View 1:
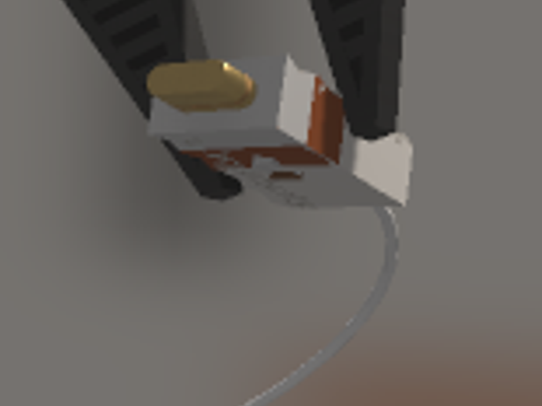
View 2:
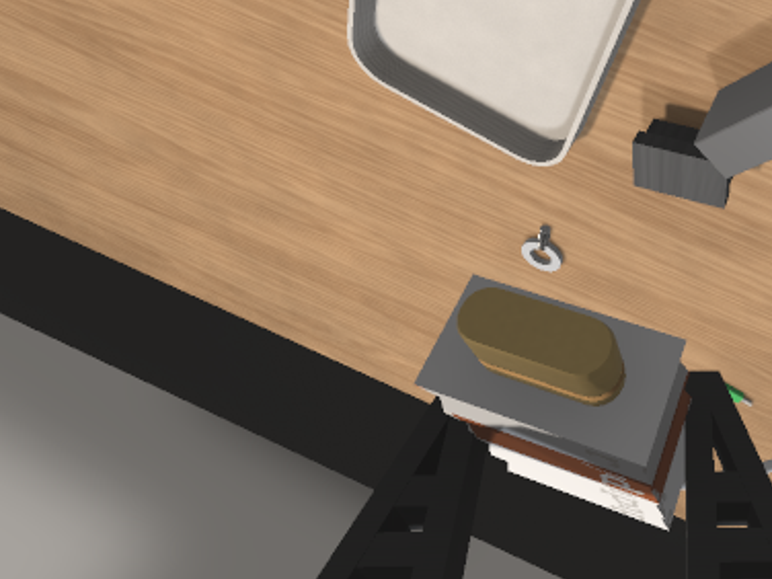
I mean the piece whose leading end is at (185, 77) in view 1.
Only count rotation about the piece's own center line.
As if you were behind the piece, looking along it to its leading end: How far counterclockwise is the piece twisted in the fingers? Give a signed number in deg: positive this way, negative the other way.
19
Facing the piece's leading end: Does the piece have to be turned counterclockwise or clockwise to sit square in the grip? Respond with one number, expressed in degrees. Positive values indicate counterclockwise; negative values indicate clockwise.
19
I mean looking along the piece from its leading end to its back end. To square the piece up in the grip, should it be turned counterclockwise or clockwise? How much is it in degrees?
Counterclockwise, 19°
